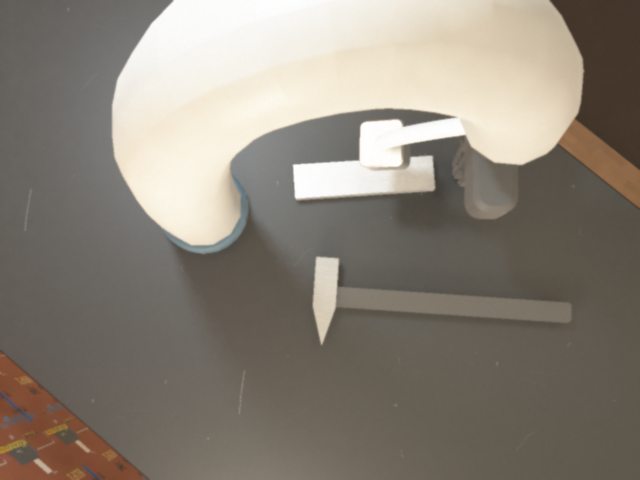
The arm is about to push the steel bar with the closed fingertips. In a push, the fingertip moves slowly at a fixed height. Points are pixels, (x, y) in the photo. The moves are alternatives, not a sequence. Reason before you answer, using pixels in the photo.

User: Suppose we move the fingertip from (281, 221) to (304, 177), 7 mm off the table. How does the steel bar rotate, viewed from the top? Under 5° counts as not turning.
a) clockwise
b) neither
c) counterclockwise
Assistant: Center of mass: (363, 178)
Looking along the push, its line passes 54 mm left of the center of mass.
Pushing on the left turns it clockwise.
Answer: a

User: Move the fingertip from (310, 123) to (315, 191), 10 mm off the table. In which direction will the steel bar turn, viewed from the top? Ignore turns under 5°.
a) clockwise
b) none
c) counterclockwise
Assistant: Center of mass: (363, 178)
Looking along the push, its line passes 50 mm right of the center of mass.
Pushing on the right turns it counterclockwise.
Answer: c

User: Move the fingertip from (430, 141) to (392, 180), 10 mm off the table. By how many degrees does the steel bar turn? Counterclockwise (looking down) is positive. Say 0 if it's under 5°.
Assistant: Center of mass: (363, 178)
Looking along the push, its line passes 23 mm left of the center of mass.
Pushing on the left turns it clockwise.
Answer: -25

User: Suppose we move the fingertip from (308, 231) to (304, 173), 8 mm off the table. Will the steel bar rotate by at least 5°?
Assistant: Center of mass: (363, 178)
Looking along the push, its line passes 59 mm left of the center of mass.
Pushing on the left turns it clockwise.
Answer: Yes.

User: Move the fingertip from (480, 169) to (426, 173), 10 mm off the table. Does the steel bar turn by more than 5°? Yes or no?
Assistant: Center of mass: (363, 178)
The line of the push goes through the center of mass.
That leaves almost no lever to turn it.
Answer: No
